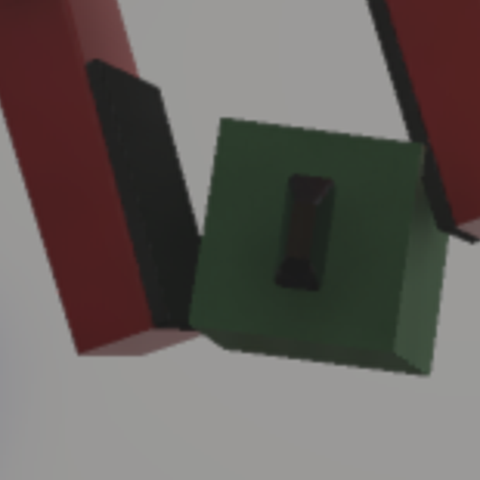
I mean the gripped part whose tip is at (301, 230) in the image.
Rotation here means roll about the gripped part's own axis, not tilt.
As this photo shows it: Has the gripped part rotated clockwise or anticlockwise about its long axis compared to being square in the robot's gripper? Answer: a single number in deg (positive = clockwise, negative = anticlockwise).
25.7
